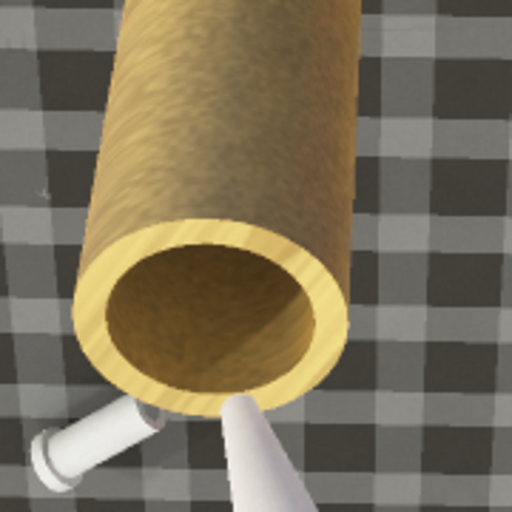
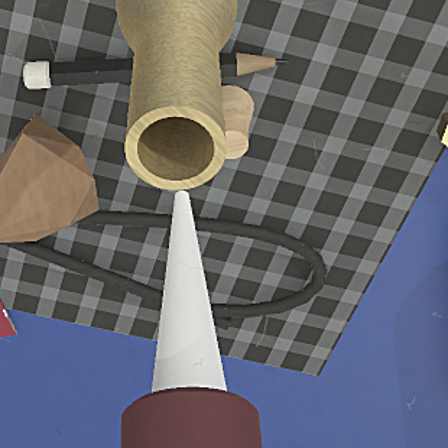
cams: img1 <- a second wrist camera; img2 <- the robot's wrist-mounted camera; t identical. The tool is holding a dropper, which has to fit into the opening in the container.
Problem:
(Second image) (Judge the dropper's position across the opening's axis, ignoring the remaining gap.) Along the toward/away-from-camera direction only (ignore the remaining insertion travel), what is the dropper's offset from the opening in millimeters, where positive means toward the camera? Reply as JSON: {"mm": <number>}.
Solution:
{"mm": -2.9}
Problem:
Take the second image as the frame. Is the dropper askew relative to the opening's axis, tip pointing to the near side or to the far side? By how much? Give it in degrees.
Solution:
near side, 18 degrees
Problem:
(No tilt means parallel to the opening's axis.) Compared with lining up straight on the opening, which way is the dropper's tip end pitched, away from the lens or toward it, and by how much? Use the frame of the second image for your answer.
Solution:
Toward the lens, 18°
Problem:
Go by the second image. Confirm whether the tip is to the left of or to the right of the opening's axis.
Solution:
right
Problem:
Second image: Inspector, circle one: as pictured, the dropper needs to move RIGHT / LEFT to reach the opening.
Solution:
Left
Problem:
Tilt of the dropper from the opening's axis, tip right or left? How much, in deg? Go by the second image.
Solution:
left, 2 degrees
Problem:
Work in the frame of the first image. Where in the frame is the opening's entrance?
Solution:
(210, 320)
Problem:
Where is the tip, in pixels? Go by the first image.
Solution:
(238, 408)
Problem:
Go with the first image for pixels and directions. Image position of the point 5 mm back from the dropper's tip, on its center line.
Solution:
(256, 462)
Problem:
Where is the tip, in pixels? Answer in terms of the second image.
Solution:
(181, 194)
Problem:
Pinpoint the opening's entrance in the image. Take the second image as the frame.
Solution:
(175, 149)
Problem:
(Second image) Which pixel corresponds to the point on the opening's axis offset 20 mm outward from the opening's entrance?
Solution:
(175, 221)
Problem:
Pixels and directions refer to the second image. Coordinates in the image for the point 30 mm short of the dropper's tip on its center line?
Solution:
(188, 365)
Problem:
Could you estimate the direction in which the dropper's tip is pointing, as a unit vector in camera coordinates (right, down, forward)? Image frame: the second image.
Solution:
[0.00, -0.75, 0.66]
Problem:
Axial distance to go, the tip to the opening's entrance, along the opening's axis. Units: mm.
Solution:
9.3 mm
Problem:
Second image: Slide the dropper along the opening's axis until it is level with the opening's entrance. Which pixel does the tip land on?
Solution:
(181, 162)
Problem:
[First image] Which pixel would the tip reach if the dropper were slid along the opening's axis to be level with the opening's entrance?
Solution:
(248, 301)
